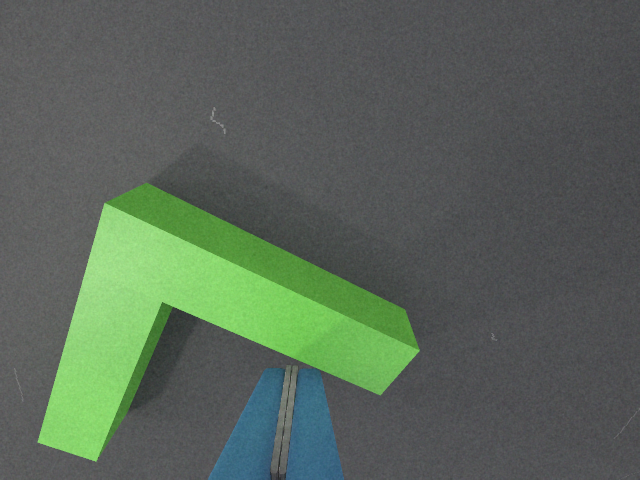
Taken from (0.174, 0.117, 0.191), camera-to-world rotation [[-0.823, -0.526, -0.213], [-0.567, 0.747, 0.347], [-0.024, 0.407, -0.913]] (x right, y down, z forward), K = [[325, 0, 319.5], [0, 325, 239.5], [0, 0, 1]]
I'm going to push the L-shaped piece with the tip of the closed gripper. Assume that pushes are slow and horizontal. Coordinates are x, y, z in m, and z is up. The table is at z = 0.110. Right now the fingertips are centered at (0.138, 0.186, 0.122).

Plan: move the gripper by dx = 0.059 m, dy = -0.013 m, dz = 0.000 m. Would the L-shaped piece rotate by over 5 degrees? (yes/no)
yes
